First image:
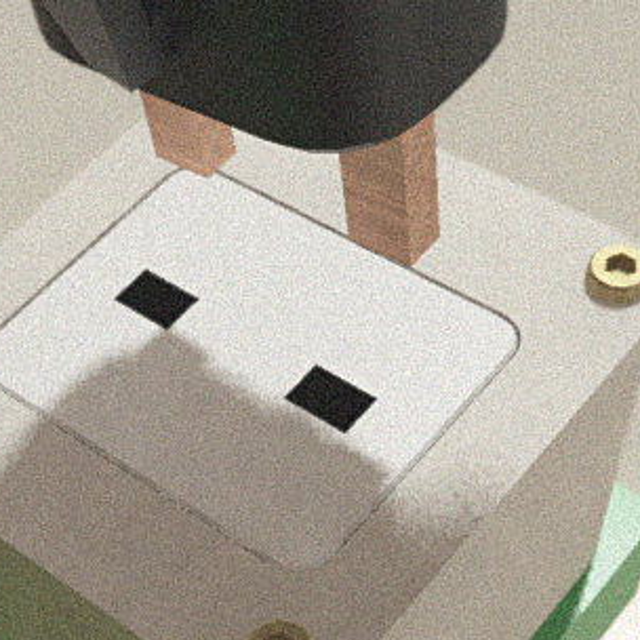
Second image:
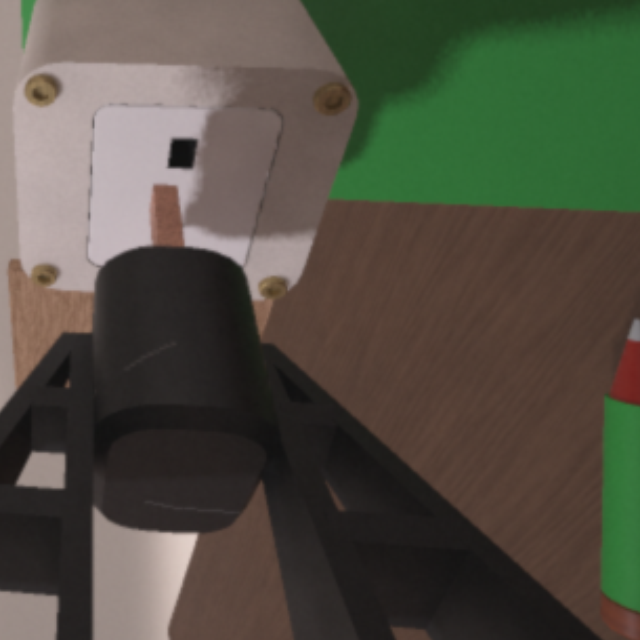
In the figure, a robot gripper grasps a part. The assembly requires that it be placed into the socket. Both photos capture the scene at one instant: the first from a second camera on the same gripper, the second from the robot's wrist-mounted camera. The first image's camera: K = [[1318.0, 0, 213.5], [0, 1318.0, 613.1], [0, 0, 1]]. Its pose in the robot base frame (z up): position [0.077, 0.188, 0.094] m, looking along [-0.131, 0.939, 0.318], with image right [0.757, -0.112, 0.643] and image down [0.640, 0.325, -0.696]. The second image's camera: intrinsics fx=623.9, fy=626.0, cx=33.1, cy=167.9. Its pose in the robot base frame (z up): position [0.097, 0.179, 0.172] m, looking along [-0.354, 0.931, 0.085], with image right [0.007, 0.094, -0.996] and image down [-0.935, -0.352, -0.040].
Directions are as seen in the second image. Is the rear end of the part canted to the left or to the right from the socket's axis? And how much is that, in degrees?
left, 1 degree
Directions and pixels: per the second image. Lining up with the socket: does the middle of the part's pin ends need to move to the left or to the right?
right
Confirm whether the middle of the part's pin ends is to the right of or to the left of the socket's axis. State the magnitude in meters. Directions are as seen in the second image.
left, 0.005 m
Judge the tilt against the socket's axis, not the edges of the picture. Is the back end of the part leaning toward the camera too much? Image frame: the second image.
No
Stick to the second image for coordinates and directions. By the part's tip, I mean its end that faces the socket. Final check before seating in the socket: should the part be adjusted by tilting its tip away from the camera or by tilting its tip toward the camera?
It should be adjusted by tilting its tip 5° away from the camera.
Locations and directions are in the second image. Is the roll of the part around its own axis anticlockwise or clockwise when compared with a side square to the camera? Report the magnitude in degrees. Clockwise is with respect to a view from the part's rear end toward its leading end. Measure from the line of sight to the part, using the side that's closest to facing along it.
clockwise, 9 degrees
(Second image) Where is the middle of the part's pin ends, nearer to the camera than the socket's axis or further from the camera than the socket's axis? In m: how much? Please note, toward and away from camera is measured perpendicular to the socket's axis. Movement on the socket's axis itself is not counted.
nearer, 0.004 m
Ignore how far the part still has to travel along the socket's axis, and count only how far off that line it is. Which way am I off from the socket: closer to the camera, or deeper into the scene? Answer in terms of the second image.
Closer to the camera.
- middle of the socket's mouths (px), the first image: (240, 346)
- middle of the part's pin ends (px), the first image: (291, 199)
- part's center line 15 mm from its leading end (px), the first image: (266, 45)
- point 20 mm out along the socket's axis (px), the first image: (217, 186)
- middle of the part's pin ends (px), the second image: (156, 239)
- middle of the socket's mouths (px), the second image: (175, 197)
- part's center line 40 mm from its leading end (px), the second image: (174, 463)
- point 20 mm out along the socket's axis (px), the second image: (185, 269)
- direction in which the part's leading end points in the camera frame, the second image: [0.08, -0.67, 0.74]
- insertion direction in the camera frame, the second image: [0.09, -0.61, 0.79]
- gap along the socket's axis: 0.016 m
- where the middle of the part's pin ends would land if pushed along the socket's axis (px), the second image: (151, 183)
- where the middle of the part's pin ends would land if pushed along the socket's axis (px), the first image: (301, 327)
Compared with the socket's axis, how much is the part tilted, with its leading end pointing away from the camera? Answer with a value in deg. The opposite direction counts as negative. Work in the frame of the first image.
-3
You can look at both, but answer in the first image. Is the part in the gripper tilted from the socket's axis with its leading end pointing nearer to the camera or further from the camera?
nearer
